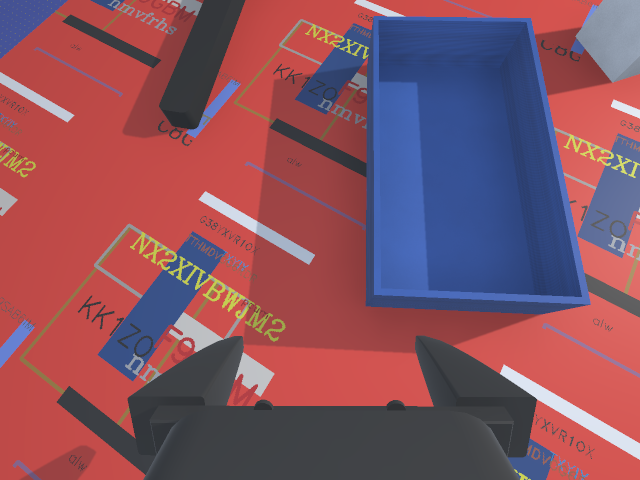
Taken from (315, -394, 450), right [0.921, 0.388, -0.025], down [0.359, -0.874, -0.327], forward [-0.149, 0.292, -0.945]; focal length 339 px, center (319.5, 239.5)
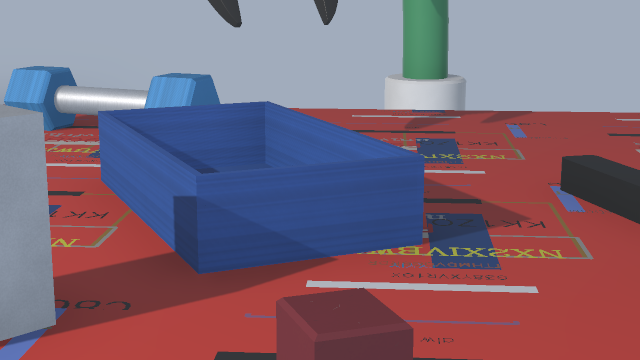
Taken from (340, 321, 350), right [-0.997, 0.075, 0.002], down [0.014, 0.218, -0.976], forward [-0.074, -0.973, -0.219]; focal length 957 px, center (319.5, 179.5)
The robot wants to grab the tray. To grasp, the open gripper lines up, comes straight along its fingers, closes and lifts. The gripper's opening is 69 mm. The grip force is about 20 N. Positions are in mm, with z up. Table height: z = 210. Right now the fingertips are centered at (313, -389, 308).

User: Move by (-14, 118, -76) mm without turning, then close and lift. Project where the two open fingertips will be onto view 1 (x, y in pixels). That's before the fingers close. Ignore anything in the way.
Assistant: (325, 182) and (421, 180)

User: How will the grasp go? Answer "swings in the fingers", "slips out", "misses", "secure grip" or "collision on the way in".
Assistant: secure grip

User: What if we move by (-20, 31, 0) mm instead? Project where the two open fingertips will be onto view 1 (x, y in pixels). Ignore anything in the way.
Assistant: (234, 256) and (392, 255)

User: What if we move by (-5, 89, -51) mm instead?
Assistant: (320, 206) and (432, 205)

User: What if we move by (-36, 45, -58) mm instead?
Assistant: (247, 252) and (359, 251)

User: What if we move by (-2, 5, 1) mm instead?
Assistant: (243, 328) and (414, 328)
